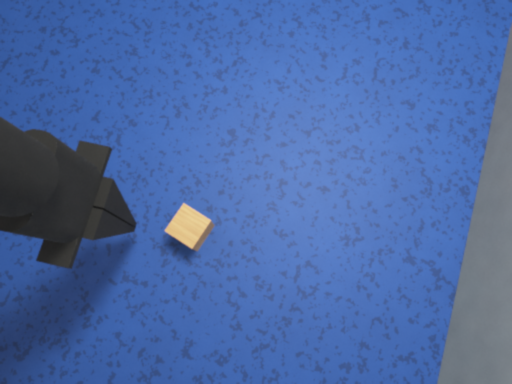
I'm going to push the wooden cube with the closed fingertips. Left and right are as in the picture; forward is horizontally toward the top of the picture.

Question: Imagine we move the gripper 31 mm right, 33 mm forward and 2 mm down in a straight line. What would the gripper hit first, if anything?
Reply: Nothing
